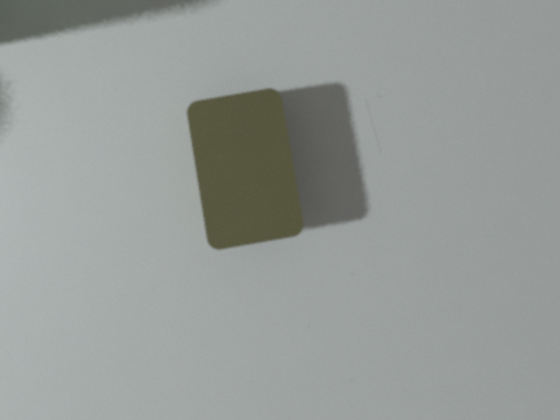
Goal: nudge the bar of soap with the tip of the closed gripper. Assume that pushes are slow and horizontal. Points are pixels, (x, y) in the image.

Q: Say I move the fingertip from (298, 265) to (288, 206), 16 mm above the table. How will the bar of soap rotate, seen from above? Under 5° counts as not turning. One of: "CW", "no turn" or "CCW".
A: CCW
